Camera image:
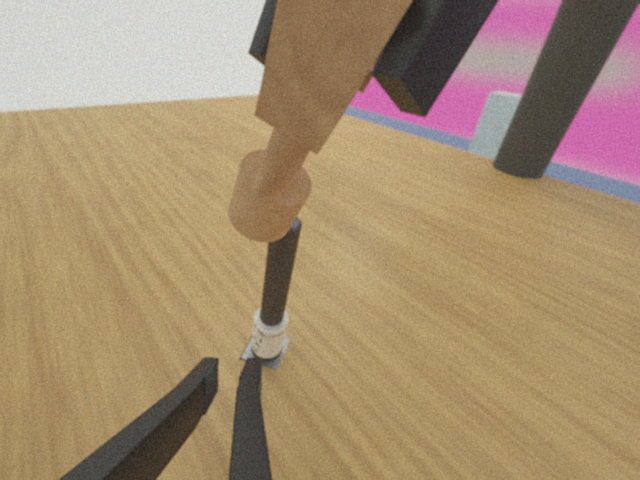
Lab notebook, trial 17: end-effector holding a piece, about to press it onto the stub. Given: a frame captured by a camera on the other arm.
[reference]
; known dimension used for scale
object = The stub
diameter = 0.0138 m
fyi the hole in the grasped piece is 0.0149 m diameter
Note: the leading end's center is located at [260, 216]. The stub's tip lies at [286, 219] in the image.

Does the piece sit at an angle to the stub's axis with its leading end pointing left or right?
left

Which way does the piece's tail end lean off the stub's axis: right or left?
right

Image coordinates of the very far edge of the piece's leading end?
[265, 194]

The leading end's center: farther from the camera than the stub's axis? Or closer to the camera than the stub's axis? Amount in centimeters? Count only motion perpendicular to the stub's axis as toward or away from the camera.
closer, 1.02 cm

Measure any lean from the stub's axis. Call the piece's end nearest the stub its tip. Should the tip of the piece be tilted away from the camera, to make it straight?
No

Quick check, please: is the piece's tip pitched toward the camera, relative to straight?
No

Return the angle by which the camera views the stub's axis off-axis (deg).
56°

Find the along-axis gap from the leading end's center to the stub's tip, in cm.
0.71 cm

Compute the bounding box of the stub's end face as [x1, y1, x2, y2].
[273, 212, 300, 227]

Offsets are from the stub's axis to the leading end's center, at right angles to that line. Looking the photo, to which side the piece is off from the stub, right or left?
Left

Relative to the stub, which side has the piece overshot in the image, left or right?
Left

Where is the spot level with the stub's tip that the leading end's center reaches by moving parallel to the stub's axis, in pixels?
[259, 230]
